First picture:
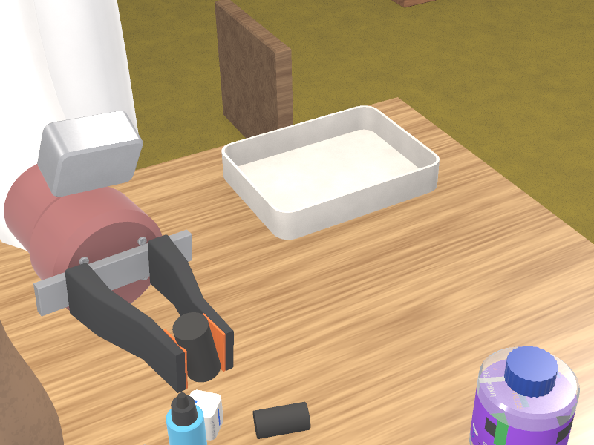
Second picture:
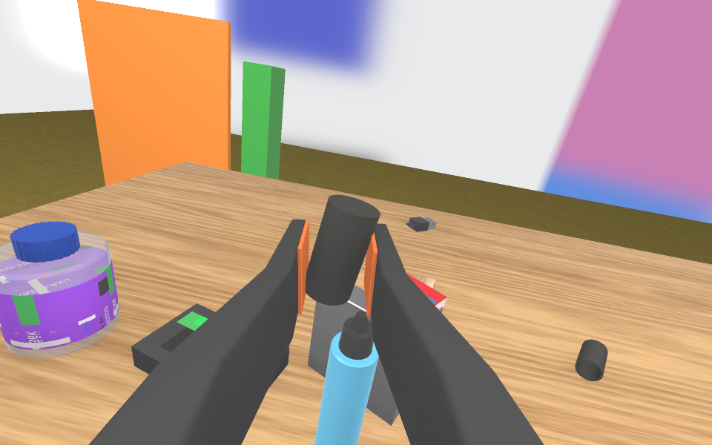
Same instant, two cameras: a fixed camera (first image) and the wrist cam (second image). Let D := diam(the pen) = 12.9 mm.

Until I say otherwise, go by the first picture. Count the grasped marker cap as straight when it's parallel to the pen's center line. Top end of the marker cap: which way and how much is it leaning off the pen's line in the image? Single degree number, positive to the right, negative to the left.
-7°
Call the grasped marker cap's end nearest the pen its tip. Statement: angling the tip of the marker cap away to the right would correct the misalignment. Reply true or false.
false
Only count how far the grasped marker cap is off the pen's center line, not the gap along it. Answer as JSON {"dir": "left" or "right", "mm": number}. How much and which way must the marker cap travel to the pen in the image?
{"dir": "left", "mm": 12}
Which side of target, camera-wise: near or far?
Far.
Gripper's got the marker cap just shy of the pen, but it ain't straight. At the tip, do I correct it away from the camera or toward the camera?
Toward
